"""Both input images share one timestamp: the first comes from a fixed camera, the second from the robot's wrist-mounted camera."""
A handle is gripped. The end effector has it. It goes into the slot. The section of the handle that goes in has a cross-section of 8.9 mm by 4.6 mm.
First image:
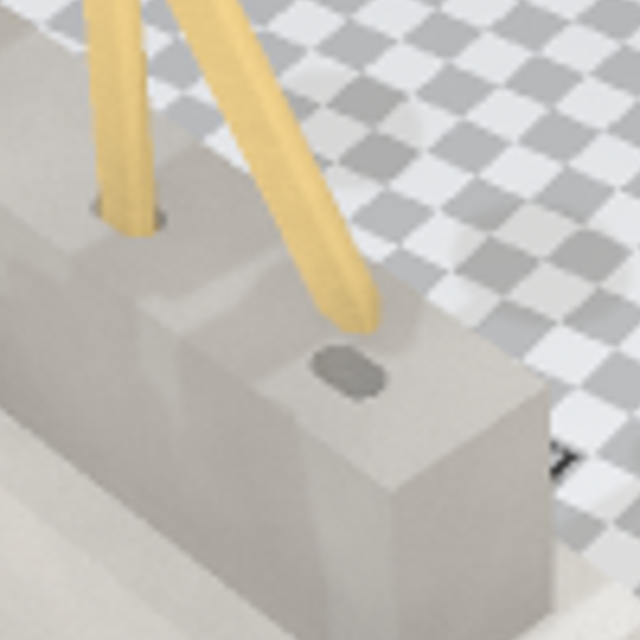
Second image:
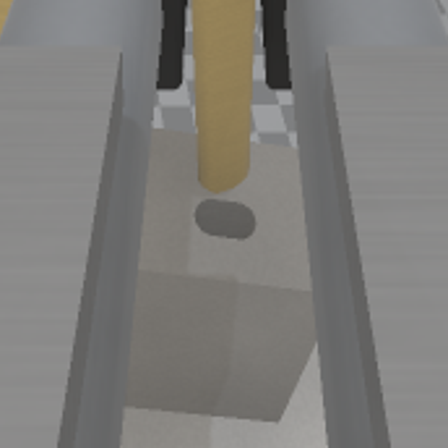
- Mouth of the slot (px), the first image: (349, 371)
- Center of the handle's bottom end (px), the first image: (360, 325)
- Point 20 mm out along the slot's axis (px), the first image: (343, 245)
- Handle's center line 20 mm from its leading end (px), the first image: (301, 204)
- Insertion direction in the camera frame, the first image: [0.03, 0.84, 0.54]
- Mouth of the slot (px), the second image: (225, 218)
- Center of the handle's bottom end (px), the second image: (223, 182)
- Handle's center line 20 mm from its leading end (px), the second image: (223, 125)
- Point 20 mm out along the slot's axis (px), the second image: (254, 139)
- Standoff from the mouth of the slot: 5 mm
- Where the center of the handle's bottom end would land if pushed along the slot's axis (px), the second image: (217, 199)
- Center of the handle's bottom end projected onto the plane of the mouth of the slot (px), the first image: (361, 353)
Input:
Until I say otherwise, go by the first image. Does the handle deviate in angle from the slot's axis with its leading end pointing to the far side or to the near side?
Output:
Near side
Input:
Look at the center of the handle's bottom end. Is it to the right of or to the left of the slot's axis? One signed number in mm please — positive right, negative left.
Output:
+2
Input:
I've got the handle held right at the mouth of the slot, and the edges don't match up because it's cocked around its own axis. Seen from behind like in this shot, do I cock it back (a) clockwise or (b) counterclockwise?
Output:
a
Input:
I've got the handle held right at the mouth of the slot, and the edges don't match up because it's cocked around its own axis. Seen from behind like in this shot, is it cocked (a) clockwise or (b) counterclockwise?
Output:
b
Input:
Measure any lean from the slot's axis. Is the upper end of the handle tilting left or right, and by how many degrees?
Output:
Left, 18 degrees
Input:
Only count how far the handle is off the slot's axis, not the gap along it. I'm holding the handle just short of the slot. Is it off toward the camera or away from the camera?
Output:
It's off away from the camera.
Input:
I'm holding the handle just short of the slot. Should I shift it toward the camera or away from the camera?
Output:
I should shift it toward the camera.
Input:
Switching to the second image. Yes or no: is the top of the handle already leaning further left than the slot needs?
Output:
yes
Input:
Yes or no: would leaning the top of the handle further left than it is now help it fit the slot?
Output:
no
